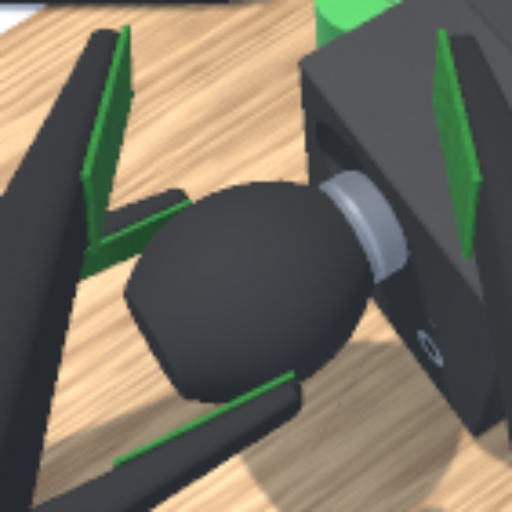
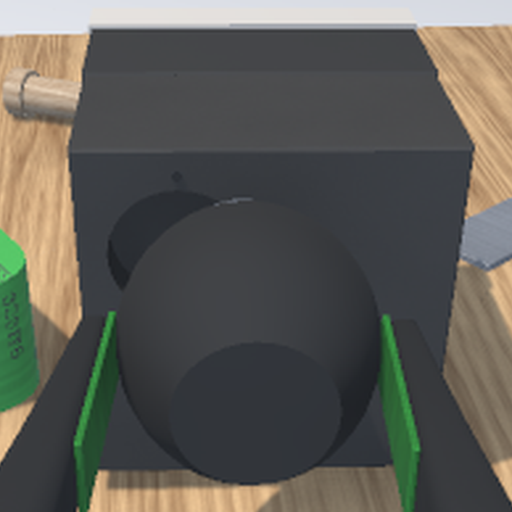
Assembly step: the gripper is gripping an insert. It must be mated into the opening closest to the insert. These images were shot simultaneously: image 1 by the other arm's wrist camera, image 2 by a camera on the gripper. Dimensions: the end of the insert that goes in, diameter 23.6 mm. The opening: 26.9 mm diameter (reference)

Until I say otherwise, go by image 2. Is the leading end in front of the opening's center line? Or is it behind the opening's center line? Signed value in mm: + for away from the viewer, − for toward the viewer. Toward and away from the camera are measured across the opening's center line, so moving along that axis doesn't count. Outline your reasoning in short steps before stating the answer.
Image 2: leading end at (240, 255), opening at (179, 256)
Image 1: leading end at (377, 217), opening at (349, 176)
Let g be the gap along the axis, d the offset away from image 2's camera, and s the offset to the right in image 2
s ≈ 11.5 mm
In image 2 it looks -0.4 mm out along the axis: 0.48 g + 0.88 d - 0.05 s = -0.4
In image 1 it looks -0.6 mm out along the axis: 0.97 g + 0.23 d - 0.11 s = -0.6
Solving: g = 0.7 mm, d = -0.2 mm
=> -0.2
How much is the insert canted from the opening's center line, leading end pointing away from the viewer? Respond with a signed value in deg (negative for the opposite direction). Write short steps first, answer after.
If it were straight, the insert would be seen about 28° from end-on
It's seen about 26° from end-on
Its tail end leans 28 - 26 = 2° toward the viewer, so its leading end points away from the viewer
=> 2
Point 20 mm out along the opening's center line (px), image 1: (270, 223)
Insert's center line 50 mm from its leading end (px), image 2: (254, 401)
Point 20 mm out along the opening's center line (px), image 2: (178, 311)
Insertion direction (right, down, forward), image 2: [-0.04, -0.58, 0.81]
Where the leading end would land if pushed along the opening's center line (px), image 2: (240, 253)
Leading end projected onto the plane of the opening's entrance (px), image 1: (379, 215)
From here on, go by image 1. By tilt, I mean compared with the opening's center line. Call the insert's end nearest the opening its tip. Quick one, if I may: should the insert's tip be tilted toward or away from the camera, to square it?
Toward
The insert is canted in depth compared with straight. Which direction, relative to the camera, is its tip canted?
Away from the camera
